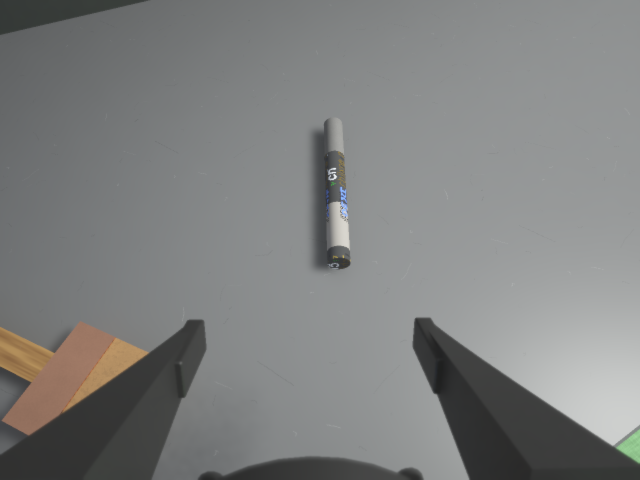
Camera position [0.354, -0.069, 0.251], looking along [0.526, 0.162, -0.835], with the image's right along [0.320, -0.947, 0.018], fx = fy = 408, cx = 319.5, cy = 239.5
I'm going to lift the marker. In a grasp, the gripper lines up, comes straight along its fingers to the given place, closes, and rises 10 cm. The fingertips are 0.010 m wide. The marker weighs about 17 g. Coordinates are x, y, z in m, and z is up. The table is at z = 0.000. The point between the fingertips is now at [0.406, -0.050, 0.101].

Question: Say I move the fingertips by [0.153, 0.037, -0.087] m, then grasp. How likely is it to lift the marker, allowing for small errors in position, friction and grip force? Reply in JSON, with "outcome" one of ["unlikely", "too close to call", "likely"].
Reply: {"outcome": "too close to call"}

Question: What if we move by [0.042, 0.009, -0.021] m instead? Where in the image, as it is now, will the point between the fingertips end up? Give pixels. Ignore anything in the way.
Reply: [321, 264]

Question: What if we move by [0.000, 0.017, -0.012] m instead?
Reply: [270, 330]

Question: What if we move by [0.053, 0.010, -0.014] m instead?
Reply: [328, 238]

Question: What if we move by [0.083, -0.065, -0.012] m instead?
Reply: [493, 229]

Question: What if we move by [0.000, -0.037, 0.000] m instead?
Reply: [404, 365]

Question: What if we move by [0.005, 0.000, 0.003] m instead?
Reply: [314, 317]

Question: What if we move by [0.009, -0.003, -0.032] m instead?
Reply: [322, 342]
